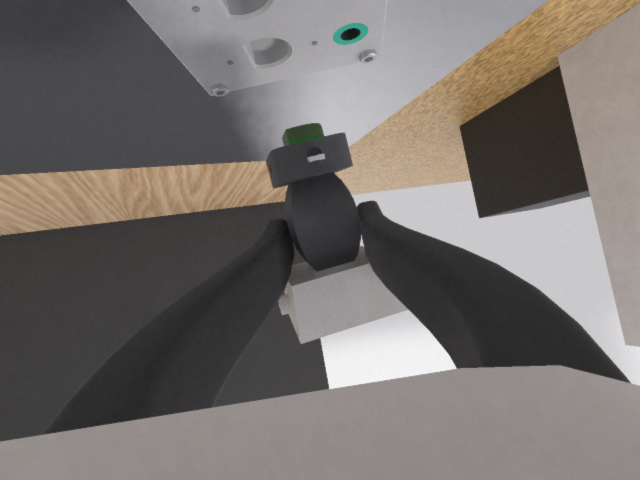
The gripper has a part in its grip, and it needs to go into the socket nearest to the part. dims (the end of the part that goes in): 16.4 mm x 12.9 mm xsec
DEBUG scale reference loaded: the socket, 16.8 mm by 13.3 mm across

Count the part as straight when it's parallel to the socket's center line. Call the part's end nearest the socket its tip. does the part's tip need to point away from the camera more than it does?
yes
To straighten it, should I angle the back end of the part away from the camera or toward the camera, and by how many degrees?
Toward the camera, 11 degrees
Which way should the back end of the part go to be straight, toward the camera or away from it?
Toward the camera, by 11°.
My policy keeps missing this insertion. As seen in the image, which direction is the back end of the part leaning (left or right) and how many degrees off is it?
Right, 4 degrees
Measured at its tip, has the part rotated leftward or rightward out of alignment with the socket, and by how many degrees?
Leftward, 4°
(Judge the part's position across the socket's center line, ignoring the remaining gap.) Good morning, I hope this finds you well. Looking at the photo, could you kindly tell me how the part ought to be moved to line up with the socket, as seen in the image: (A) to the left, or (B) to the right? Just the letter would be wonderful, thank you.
A
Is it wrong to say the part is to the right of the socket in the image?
No
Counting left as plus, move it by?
6 mm
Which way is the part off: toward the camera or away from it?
Toward the camera, 1 mm.
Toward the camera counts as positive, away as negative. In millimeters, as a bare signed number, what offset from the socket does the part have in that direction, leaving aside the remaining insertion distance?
1
